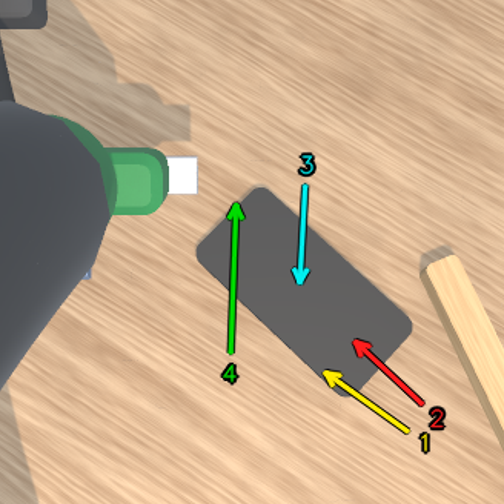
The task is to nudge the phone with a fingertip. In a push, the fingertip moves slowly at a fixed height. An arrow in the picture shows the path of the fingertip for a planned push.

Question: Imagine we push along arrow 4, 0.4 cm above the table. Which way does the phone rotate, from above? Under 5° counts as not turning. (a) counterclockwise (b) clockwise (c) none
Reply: b
